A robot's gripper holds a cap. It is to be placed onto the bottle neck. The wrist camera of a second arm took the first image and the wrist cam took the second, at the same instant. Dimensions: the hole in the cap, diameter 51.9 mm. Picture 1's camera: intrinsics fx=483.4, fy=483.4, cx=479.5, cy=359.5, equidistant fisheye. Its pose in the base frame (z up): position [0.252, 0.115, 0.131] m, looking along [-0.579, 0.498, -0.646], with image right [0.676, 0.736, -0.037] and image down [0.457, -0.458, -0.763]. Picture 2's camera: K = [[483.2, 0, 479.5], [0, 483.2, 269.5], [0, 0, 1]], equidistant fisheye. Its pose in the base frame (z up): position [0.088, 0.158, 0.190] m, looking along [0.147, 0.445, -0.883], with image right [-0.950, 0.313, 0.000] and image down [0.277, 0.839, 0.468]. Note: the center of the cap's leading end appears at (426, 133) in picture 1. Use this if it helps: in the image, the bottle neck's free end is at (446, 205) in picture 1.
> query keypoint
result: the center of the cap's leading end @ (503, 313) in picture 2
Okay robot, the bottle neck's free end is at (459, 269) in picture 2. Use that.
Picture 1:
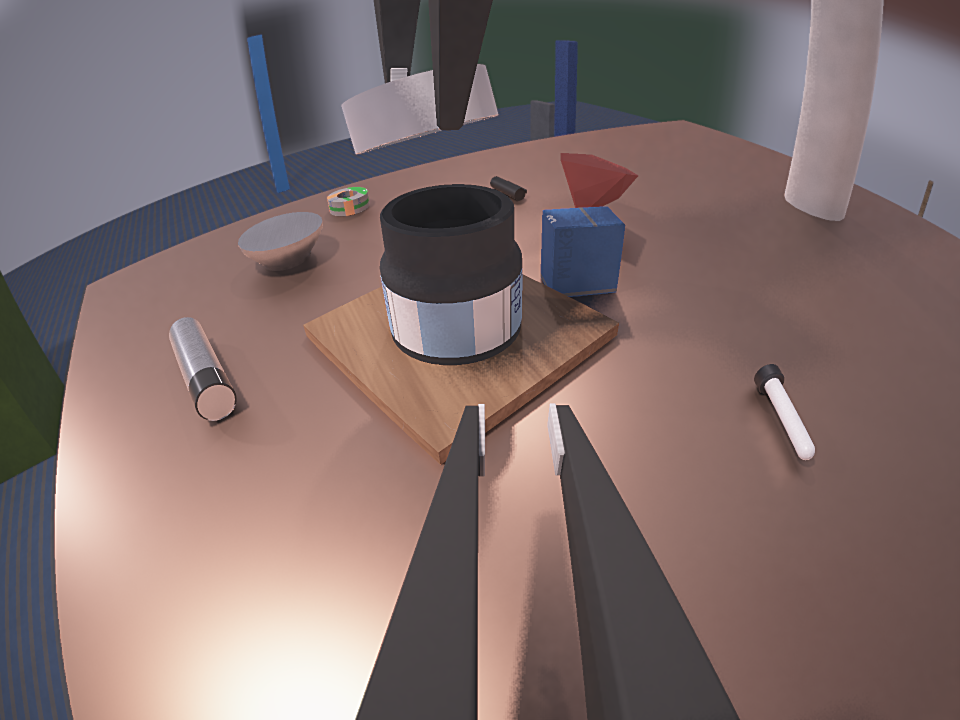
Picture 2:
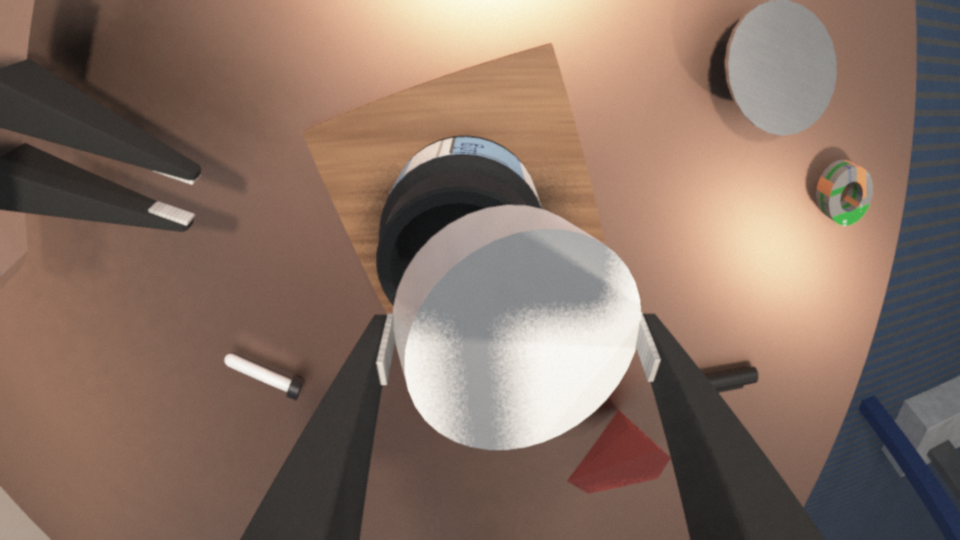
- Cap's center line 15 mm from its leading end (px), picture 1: (416, 96)
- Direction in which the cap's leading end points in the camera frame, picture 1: [0.24, 0.86, 0.45]
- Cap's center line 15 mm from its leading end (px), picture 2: (525, 342)
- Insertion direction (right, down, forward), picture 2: [0.00, -0.47, 0.88]
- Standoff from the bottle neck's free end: 27 mm
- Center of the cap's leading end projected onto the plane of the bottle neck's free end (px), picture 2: (499, 264)
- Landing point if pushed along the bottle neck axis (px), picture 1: (432, 196)
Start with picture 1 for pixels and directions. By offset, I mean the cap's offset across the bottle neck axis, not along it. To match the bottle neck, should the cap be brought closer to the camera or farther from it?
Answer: Closer
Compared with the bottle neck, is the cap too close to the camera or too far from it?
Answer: Too far
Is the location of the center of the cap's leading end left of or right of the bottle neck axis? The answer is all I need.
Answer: Left
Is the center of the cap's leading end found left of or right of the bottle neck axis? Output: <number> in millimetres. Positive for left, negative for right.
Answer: 5
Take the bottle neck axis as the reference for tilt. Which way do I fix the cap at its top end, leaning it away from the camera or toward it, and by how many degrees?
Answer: Toward the camera, 14°
